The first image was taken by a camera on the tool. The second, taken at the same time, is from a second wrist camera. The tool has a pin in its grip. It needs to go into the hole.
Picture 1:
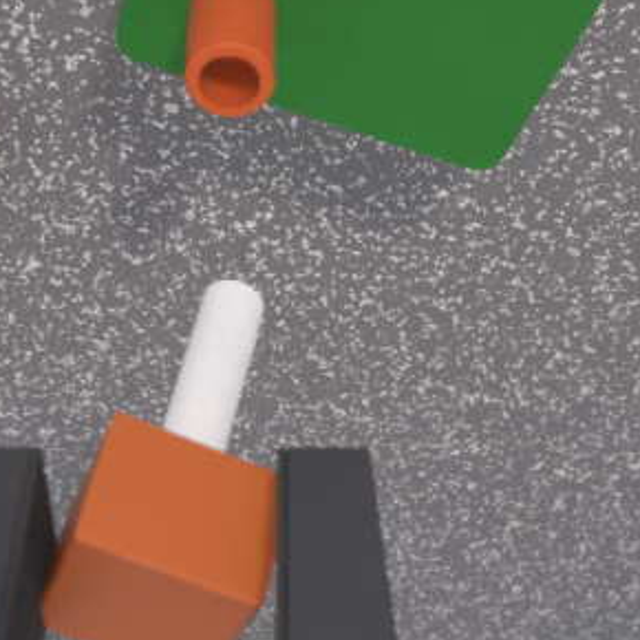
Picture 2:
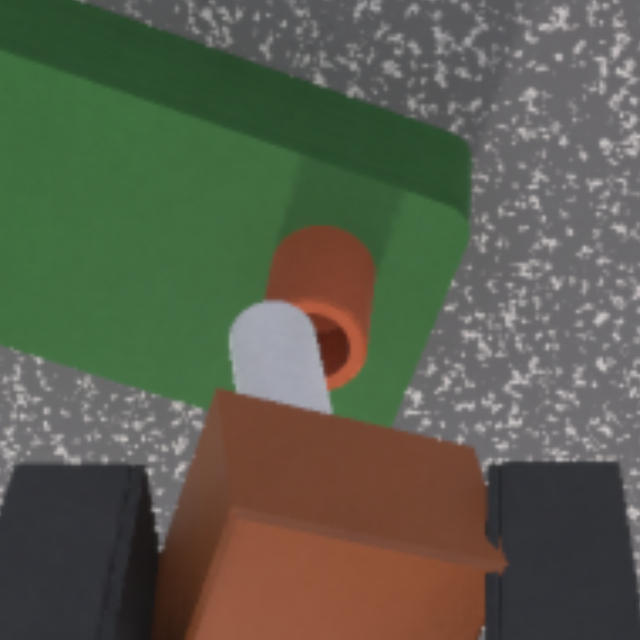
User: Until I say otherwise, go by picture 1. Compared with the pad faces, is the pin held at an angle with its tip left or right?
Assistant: Right
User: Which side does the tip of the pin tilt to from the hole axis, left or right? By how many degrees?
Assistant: Right, 10°
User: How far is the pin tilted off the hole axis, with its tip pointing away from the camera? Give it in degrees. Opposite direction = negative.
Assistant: -2
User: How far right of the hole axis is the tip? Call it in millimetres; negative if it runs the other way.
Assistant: 2
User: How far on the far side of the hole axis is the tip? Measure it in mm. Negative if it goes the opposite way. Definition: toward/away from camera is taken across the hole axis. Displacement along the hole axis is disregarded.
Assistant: 14
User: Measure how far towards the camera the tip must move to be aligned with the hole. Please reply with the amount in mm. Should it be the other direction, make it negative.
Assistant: 14
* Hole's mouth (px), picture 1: (229, 82)
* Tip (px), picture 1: (233, 302)
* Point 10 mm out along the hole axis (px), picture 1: (227, 136)
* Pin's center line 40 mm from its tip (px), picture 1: (151, 585)
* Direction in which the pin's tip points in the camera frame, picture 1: [0.18, -0.79, 0.59]
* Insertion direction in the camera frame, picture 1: [0.00, -0.79, 0.61]
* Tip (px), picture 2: (272, 339)
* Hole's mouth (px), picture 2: (311, 346)
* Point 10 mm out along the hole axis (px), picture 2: (303, 401)
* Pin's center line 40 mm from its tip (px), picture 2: (323, 623)
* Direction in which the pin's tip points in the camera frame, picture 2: [-0.18, -0.56, 0.81]
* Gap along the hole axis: 23 mm
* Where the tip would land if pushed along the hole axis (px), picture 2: (295, 215)
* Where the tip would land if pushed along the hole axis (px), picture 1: (238, 175)
